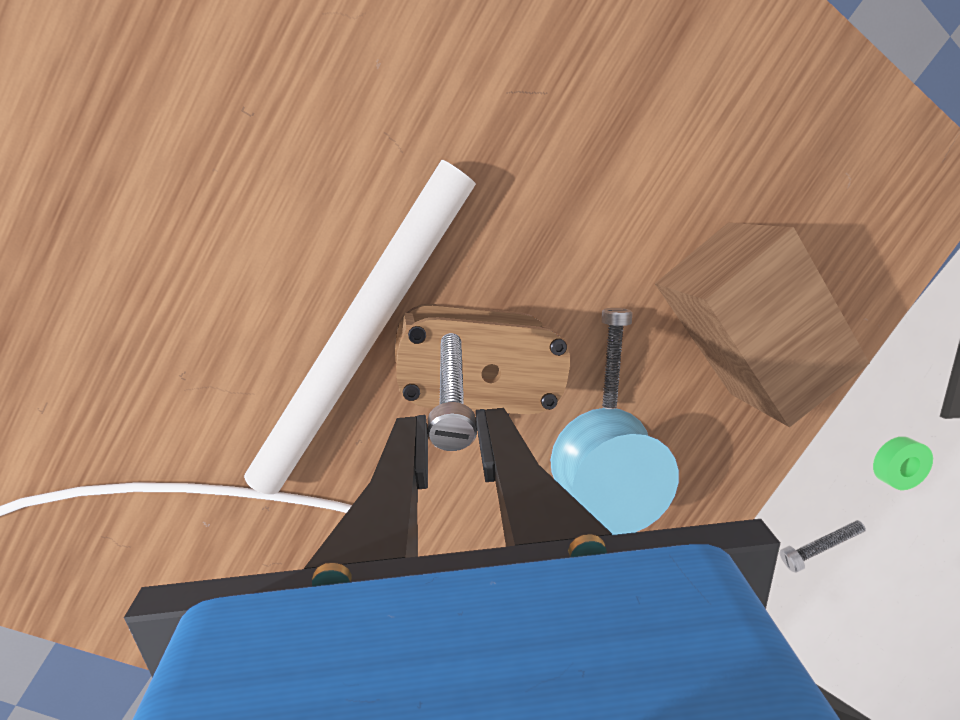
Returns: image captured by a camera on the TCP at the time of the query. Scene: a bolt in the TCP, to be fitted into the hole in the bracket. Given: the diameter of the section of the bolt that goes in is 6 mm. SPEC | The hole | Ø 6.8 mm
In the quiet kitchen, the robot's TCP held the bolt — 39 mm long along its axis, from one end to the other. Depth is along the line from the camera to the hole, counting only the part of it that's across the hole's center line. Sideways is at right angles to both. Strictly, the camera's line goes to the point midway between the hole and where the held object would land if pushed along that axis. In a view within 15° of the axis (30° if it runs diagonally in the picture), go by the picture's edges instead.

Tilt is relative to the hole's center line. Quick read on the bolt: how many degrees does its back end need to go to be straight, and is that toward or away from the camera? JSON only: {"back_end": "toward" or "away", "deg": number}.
{"back_end": "toward", "deg": 13}
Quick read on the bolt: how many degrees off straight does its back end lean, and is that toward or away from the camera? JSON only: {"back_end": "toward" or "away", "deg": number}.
{"back_end": "away", "deg": 13}
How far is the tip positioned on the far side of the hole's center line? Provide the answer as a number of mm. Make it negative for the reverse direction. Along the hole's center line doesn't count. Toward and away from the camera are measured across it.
-22.7
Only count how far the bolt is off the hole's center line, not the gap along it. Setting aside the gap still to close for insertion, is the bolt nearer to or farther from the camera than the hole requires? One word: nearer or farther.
nearer
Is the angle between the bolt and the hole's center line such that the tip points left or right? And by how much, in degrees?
right, 14°
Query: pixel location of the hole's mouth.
(491, 373)
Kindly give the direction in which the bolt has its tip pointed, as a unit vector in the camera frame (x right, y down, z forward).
[-0.05, -0.56, 0.82]
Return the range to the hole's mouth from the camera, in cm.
18.6 cm
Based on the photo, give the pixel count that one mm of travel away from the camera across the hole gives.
2.8
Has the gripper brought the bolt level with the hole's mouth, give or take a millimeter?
no
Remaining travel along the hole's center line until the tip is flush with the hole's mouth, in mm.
21.7 mm
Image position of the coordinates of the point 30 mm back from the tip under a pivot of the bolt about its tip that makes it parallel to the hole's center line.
(465, 372)
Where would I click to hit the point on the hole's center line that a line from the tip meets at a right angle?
(504, 395)
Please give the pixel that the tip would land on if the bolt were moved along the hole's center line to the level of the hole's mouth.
(443, 324)
